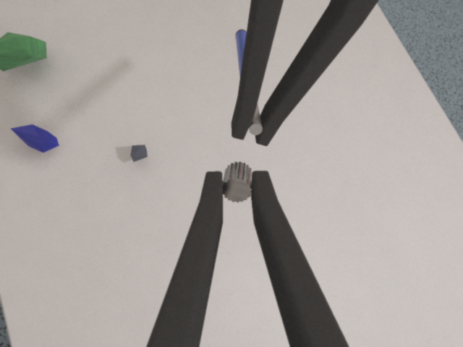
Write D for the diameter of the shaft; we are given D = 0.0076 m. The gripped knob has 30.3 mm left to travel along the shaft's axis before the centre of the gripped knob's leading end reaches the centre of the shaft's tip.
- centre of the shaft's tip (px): (255, 129)
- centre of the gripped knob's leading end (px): (238, 173)
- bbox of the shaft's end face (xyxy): [249, 123, 262, 135]
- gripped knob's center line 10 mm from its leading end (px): (237, 184)
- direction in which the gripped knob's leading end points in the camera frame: [0.09, -0.55, 0.83]
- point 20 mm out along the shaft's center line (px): (258, 150)
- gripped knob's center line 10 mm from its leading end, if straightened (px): (239, 187)
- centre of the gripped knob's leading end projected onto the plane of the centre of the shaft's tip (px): (236, 139)
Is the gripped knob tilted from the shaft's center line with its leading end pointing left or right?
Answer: right
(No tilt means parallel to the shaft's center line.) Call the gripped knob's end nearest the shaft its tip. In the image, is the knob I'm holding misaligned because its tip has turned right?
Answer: Yes
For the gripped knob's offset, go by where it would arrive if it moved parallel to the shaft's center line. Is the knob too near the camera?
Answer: No
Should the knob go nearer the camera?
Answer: Yes
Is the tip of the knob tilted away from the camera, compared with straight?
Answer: Yes
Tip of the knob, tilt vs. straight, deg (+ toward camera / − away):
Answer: -8°
